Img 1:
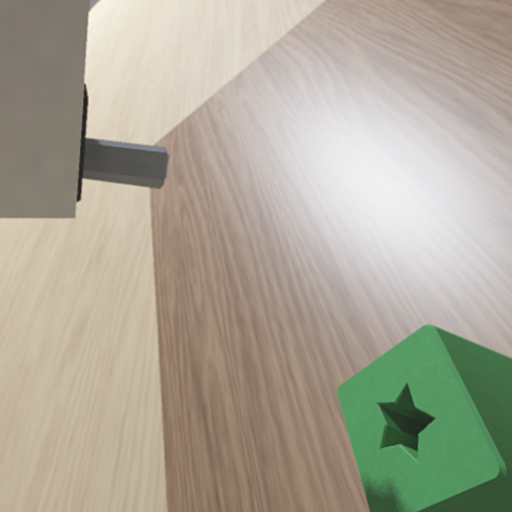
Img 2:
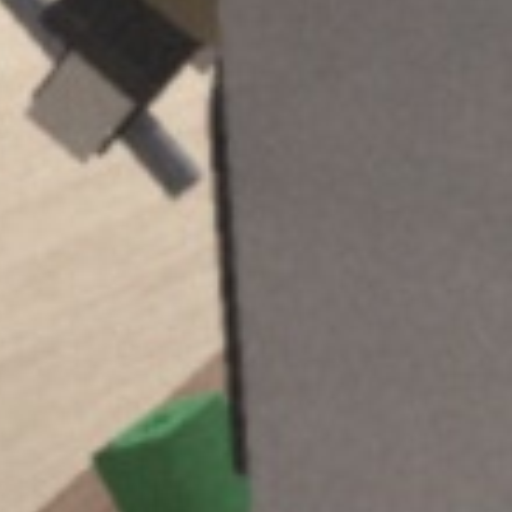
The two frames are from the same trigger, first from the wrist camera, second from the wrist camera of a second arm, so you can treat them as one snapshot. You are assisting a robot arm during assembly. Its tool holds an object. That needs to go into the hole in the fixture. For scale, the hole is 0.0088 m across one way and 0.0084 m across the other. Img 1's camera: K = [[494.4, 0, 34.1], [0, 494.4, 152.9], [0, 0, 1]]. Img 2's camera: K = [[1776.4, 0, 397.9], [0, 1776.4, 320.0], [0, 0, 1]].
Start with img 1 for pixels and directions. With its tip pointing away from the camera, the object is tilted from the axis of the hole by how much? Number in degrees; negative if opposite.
-8.8
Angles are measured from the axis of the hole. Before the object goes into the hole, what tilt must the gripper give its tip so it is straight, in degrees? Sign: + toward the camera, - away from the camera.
-8.8°
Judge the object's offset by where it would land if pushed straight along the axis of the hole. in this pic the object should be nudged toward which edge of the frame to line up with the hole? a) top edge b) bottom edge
b
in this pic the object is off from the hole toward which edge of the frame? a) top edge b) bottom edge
a
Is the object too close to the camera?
No.
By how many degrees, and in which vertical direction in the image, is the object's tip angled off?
14.9° up
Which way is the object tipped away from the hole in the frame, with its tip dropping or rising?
rising
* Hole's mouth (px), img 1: (402, 422)
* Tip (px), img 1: (166, 167)
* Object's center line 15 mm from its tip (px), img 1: (87, 157)
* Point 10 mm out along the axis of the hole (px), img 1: (328, 391)
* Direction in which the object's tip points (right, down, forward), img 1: [0.98, 0.12, -0.15]
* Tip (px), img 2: (189, 189)
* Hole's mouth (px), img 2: (154, 422)
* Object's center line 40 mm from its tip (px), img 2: (50, 29)
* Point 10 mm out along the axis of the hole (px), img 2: (128, 373)
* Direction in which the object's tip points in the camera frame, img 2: [0.65, 0.76, 0.03]
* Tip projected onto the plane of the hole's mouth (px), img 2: (264, 338)
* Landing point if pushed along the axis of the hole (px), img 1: (325, 234)
